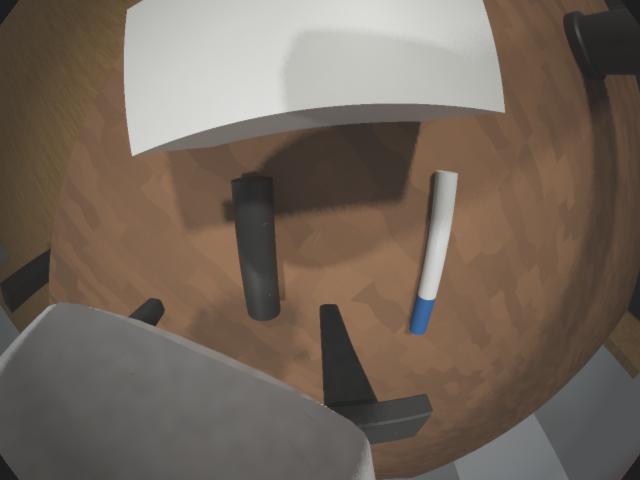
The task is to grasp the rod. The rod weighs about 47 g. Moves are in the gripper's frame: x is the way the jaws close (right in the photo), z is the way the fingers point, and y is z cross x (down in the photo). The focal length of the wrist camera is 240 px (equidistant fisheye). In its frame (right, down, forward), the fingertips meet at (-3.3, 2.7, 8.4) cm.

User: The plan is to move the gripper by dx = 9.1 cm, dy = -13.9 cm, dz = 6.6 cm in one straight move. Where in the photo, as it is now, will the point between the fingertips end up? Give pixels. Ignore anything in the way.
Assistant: (411, 24)

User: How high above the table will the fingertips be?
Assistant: 2.3 cm

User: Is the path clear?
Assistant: No.

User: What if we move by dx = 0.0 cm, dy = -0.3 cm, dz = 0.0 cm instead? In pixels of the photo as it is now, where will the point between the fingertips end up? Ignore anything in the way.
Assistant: (231, 304)

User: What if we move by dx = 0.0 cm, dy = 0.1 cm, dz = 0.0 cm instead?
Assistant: (233, 312)

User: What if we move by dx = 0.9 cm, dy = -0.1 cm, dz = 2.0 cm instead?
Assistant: (264, 281)

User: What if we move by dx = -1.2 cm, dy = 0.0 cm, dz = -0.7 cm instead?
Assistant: (199, 321)

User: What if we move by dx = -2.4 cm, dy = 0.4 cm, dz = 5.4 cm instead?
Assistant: (221, 258)

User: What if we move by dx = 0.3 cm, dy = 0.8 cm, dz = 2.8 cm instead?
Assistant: (256, 289)

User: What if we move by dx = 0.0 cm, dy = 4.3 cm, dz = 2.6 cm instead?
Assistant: (260, 340)
